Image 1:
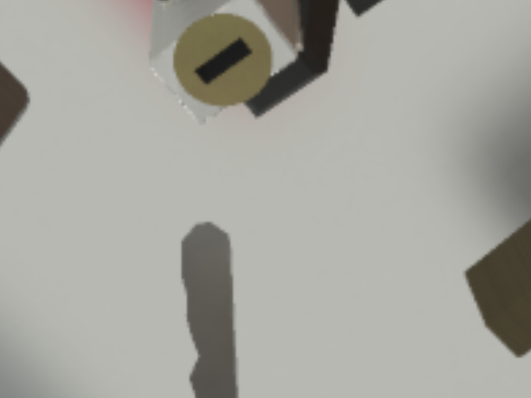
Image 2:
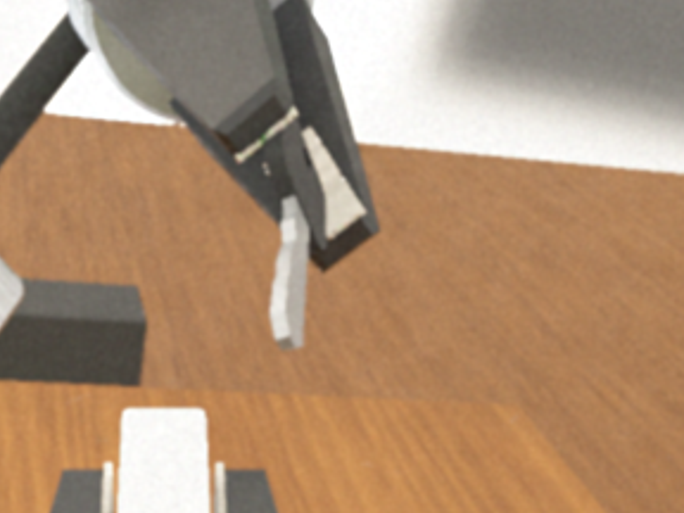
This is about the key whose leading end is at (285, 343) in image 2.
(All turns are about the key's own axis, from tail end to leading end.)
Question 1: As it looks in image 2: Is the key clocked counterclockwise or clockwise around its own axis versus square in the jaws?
Clockwise

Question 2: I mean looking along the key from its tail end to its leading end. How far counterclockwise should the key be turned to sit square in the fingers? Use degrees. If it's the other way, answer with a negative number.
-11.6

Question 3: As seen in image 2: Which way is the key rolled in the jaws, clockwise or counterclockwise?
Clockwise

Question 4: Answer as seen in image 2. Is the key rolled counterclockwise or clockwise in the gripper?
Clockwise
